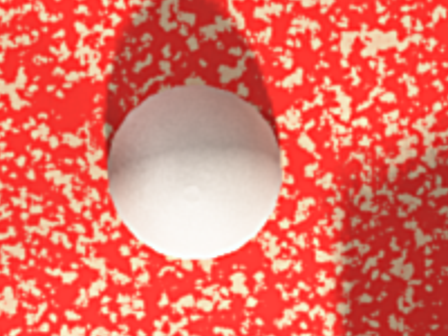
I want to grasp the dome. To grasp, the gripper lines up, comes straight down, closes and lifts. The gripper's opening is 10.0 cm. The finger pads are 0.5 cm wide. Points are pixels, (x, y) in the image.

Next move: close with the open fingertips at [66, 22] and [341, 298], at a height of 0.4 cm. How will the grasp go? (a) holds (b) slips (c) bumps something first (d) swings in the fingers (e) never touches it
a
